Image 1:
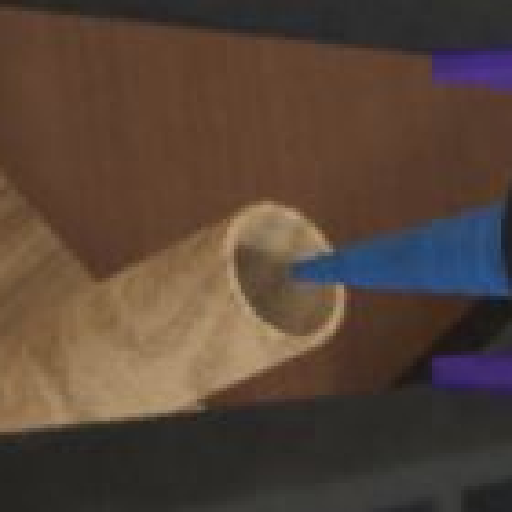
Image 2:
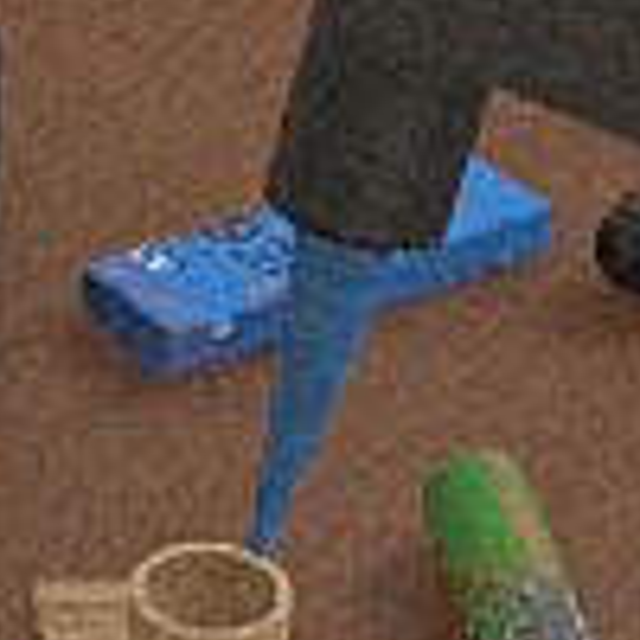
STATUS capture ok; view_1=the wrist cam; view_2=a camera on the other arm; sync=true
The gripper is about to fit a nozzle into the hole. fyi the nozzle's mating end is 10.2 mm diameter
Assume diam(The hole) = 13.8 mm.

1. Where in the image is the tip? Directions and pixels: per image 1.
[298, 271]
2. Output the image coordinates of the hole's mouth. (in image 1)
[286, 274]
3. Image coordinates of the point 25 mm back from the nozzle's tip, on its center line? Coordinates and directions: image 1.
[483, 252]
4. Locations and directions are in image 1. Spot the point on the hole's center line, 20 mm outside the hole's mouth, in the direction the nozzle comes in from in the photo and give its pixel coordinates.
[425, 207]
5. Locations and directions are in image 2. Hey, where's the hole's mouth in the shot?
[211, 589]
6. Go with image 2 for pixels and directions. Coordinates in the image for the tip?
[256, 552]
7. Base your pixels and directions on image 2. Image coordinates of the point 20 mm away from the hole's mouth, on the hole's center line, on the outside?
[228, 421]
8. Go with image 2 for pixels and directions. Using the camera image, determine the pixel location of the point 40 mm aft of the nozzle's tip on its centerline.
[369, 161]
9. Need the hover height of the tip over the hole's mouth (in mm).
5.3 mm
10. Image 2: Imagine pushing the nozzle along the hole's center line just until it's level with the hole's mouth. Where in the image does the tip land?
[251, 594]
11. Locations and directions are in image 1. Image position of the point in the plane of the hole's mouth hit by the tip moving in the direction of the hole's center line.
[262, 288]
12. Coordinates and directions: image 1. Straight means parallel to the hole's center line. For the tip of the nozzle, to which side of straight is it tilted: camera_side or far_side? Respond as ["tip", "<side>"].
["tip", "far_side"]
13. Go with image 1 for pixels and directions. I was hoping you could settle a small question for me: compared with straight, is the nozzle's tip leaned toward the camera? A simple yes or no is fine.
No
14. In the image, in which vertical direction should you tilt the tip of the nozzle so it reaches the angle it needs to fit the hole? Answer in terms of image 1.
Down
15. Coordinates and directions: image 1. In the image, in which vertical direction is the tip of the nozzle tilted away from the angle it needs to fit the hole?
Up
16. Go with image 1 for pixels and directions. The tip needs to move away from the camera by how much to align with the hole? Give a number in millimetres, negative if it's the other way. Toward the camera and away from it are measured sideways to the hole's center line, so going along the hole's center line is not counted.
4.1
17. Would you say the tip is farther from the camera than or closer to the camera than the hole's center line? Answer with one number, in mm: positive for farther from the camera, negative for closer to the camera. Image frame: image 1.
-4.1
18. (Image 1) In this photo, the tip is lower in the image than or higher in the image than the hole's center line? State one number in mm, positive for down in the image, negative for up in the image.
0.2
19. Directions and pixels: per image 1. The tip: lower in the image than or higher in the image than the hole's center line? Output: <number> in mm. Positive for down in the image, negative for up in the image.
0.2
